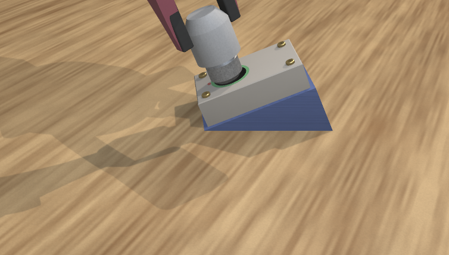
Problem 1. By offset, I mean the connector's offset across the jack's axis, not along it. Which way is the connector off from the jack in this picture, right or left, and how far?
Left, 1.3 mm
